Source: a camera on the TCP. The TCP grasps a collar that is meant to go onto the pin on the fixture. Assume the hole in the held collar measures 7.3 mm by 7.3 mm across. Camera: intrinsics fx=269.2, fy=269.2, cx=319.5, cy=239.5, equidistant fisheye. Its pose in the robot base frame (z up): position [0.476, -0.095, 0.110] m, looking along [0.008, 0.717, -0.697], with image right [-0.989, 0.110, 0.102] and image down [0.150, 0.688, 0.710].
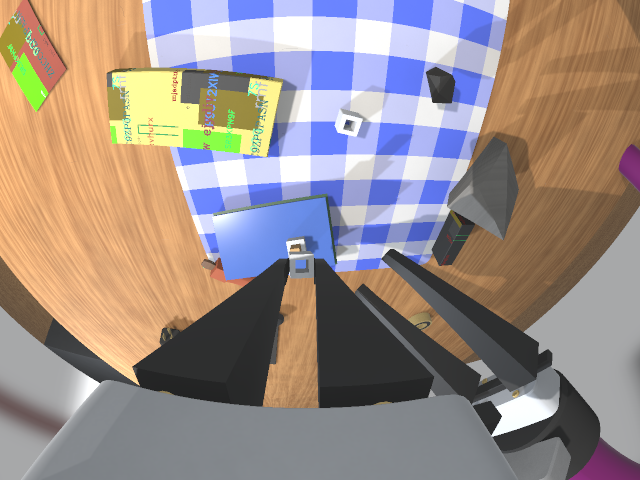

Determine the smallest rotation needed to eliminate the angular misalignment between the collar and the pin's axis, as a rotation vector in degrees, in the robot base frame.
[-4, 8, 6]

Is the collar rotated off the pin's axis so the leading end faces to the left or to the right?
Left

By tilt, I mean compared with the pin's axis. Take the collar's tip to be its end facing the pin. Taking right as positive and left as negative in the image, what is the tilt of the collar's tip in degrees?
-9°

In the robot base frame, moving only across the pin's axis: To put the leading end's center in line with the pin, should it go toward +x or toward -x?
+x

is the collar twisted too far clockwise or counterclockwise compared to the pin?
clockwise

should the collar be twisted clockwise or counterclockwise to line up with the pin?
counterclockwise

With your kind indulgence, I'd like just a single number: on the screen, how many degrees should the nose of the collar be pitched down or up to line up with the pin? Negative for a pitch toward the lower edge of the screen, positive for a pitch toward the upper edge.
+6°

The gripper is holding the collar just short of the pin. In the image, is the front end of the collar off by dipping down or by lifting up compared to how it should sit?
down

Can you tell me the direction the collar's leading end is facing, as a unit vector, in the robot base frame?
[0.17, 0.62, -0.77]
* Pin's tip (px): [295, 253]
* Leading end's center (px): [299, 262]
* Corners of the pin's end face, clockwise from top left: [289, 249], [299, 248], [300, 257], [291, 258]
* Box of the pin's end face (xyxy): [289, 248, 300, 258]
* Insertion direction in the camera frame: [-0.02, -0.20, 0.98]
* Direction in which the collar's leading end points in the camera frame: [-0.18, -0.10, 0.98]
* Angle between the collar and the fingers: 11 deg

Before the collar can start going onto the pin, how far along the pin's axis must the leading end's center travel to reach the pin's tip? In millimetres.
Hard to tell when looking along the axis: probably 11 to 31 mm. A side view would help.
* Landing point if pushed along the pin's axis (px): [301, 251]
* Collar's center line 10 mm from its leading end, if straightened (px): [298, 267]
